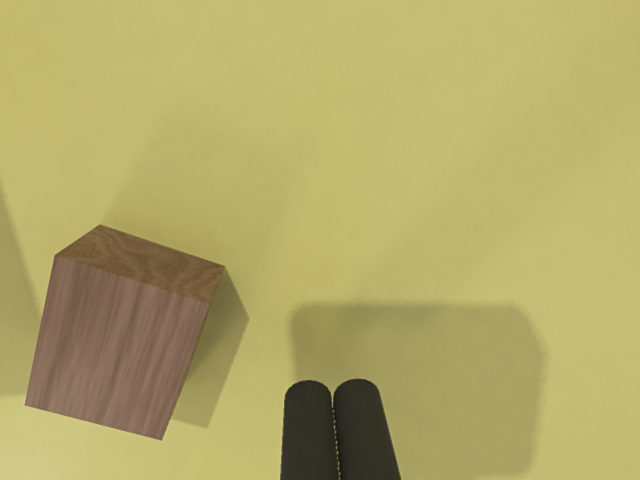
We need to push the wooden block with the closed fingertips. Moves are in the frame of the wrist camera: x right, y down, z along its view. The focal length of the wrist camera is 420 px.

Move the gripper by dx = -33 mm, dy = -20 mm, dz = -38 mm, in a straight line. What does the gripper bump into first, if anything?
Nothing

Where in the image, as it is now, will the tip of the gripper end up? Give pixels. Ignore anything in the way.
(50, 351)

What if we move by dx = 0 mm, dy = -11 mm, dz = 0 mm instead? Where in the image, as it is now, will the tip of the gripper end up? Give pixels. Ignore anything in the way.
(333, 346)

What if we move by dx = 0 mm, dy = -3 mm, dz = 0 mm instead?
(332, 385)
